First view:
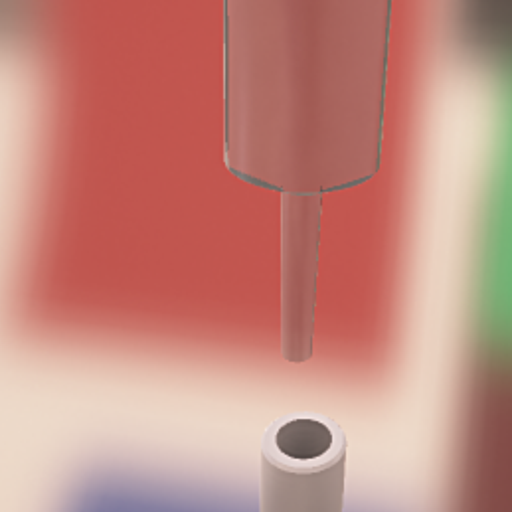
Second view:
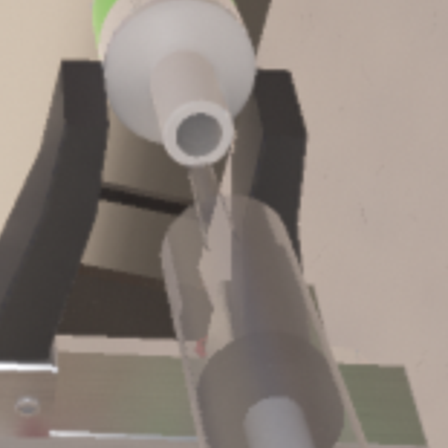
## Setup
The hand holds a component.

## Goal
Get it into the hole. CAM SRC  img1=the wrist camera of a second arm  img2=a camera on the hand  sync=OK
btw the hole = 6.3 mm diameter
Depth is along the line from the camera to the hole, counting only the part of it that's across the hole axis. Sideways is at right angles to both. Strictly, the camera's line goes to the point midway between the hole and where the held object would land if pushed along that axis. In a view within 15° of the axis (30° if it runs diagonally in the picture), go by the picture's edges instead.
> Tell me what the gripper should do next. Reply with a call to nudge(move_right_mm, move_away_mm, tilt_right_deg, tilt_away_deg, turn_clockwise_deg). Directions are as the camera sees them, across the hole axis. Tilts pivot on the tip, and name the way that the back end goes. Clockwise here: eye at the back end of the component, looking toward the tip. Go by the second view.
nudge(1.1, 0.0, 0, 0, 0)
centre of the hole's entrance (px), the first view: [303, 438]
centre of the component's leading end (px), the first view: [296, 353]
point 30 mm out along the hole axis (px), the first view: [313, 197]
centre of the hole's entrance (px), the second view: [198, 135]
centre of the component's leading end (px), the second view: [201, 172]
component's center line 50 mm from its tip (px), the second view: [261, 378]
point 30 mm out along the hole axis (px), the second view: [229, 232]
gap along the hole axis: 12 mm
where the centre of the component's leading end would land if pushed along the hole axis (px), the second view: [190, 137]
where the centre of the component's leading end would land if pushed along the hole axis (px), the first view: [294, 440]
